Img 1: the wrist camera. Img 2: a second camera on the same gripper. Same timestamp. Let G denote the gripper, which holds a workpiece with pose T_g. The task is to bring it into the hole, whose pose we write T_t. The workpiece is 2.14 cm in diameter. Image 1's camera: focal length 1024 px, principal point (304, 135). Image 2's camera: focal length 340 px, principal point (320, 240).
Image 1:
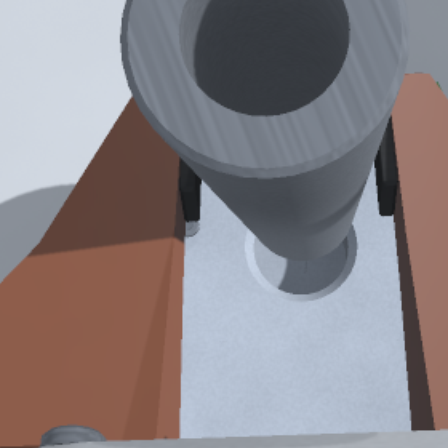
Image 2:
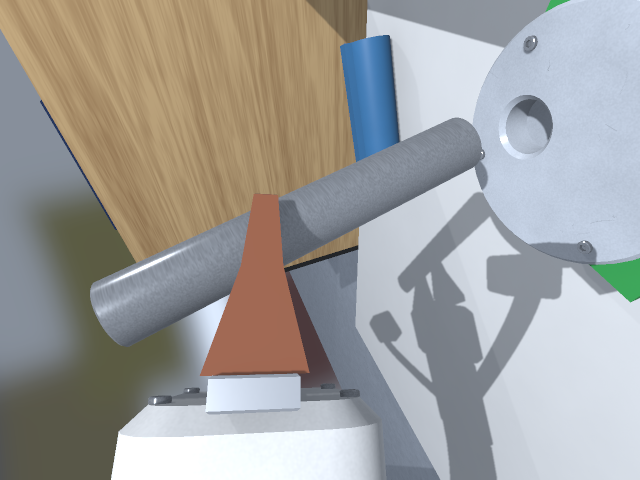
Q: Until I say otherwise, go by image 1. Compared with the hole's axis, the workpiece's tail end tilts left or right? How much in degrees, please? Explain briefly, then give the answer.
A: Leading end at (301, 208)
50 mm back along its center line: (295, 178)
If it were straight, that would be at (302, 123)
The difference has a component of 7.3 px left
At about 6.33 px/mm, that's 7.3 / 6.33 = 1.2 mm
Its tail end leans asin(1.2 / 50) = 1° that way, so its leading end points right
Answer: Left, 1°
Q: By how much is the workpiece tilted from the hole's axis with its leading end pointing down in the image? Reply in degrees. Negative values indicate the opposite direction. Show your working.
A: Leading end at (301, 208)
50 mm back along its center line: (295, 178)
If it were straight, that would be at (302, 123)
The difference has a component of 53.6 px down in the image
At about 5.99 px/mm, that's 53.6 / 5.99 = 8.9 mm
Its tail end leans asin(8.9 / 50) = 10° that way, so its leading end points up in the image
Answer: -10
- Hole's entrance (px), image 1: (301, 245)
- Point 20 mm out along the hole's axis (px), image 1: (301, 223)
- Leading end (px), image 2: (459, 144)
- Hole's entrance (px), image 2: (523, 128)
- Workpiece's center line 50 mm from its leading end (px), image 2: (355, 195)
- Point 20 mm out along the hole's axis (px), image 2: (485, 137)
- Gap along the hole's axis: 32.5 mm
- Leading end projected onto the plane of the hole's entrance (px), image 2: (523, 128)
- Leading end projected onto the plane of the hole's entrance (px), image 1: (301, 246)
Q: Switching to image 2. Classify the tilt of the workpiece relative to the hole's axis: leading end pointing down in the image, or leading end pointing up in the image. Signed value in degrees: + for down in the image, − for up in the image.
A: -10
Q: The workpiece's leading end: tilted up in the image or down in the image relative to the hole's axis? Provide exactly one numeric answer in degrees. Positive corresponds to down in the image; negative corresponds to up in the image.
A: -10
